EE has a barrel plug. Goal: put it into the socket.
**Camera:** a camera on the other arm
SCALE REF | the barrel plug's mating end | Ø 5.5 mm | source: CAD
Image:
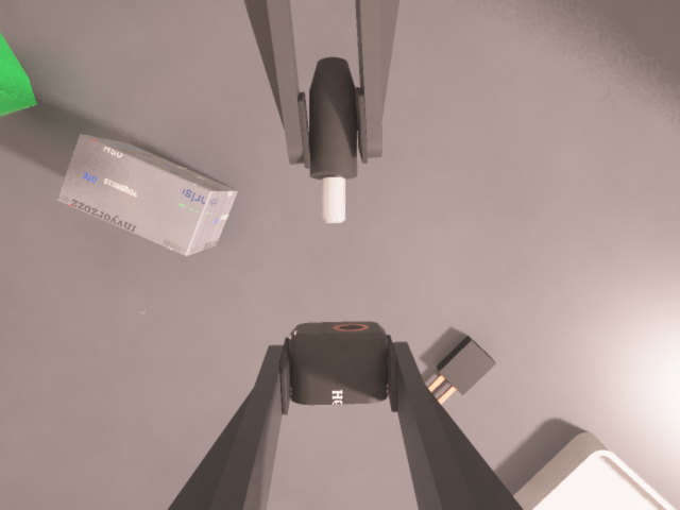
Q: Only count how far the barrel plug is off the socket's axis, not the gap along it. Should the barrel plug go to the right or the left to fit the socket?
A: It should go to the right.
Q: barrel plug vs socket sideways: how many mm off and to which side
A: 3 mm, left
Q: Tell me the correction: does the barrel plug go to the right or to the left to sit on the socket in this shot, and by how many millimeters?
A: To the right, 3 millimeters
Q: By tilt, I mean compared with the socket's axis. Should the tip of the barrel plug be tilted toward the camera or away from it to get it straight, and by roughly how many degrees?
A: Away from the camera, 5°
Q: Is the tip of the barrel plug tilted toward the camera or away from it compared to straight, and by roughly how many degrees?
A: Toward the camera, 5°
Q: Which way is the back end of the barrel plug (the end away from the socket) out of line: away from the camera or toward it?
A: Away from the camera
